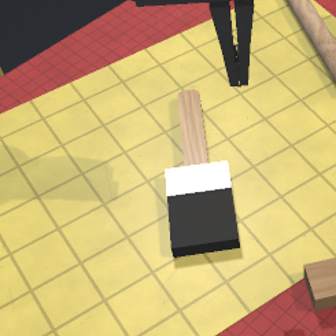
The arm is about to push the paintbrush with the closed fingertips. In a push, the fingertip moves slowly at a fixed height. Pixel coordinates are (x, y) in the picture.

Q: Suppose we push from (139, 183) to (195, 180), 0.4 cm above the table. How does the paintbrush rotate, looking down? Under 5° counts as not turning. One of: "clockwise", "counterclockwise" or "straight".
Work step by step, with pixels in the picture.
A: In the picture, it goes mostly right.
The center of mass is at (198, 178).
The push's line passes through the center of mass.
Pushing right, through the center of mass, slides it with almost no turn.
Answer: straight
